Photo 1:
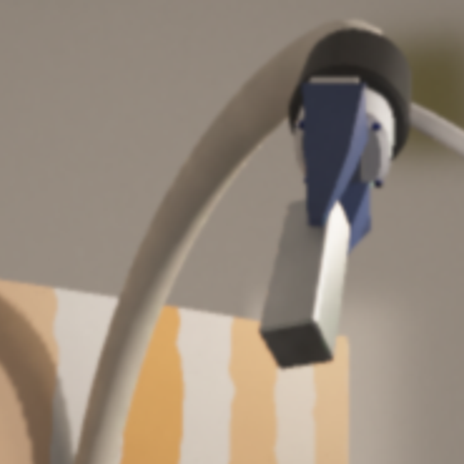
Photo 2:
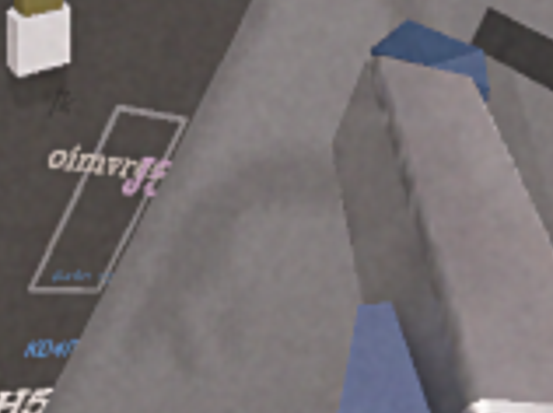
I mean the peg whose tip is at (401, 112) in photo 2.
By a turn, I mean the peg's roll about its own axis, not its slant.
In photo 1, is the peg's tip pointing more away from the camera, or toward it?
Toward
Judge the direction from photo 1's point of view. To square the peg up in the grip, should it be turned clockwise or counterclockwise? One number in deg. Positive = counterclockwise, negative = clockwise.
-17.2
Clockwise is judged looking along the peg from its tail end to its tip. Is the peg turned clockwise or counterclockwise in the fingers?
Clockwise
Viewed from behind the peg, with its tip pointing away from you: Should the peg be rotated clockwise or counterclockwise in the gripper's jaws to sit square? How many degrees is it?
Counterclockwise, 17.2 degrees
